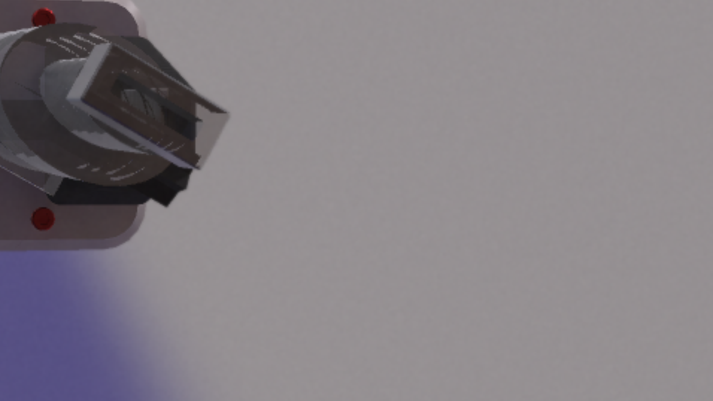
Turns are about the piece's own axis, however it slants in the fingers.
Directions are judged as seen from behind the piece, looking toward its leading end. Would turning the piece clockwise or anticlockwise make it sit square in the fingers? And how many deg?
29° clockwise
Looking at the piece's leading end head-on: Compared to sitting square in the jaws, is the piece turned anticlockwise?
no
